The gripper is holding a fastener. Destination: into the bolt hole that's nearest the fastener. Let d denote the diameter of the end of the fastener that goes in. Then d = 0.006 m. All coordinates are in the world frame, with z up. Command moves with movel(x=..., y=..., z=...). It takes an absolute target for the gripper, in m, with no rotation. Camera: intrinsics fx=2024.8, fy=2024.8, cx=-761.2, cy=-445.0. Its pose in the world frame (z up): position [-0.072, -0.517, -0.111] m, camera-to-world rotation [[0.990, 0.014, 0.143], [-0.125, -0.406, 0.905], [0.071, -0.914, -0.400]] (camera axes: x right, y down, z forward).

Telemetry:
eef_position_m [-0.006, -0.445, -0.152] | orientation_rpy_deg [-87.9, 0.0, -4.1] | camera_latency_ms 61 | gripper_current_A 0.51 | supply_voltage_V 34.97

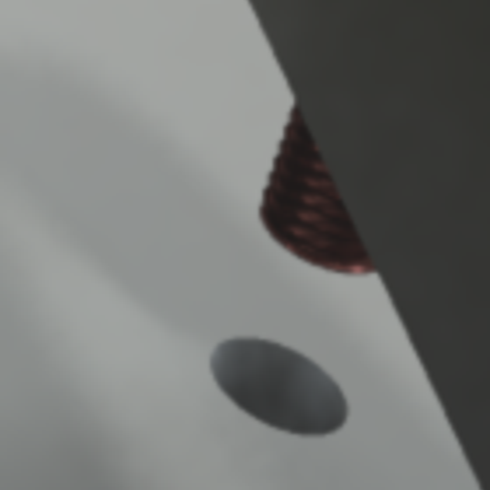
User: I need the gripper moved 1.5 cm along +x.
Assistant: movel(x=0.009, y=-0.445, z=-0.152)
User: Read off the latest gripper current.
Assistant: 0.51 A
